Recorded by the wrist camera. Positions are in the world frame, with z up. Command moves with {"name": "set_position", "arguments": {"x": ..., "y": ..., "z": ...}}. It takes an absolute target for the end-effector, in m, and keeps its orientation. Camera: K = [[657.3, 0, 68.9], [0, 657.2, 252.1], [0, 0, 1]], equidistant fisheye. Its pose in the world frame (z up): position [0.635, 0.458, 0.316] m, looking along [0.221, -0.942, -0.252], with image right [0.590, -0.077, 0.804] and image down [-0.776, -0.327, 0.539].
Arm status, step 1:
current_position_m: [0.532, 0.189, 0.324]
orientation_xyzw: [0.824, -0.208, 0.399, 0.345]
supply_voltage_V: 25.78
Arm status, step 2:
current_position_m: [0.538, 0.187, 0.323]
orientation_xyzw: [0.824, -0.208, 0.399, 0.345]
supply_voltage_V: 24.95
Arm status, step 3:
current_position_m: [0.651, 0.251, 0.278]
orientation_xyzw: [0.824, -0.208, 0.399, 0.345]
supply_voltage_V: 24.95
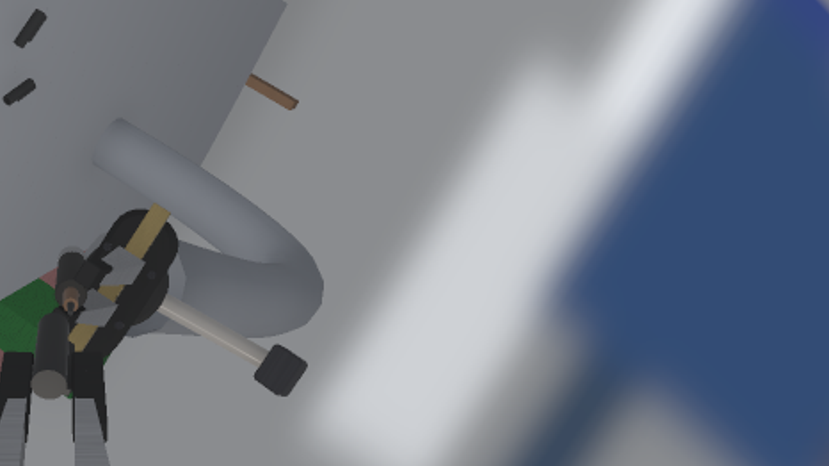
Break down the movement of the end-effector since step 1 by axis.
[0.119, 0.062, -0.046]

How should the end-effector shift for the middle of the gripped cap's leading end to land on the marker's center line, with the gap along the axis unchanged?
{"name": "set_position", "arguments": {"x": 0.654, "y": 0.250, "z": 0.283}}
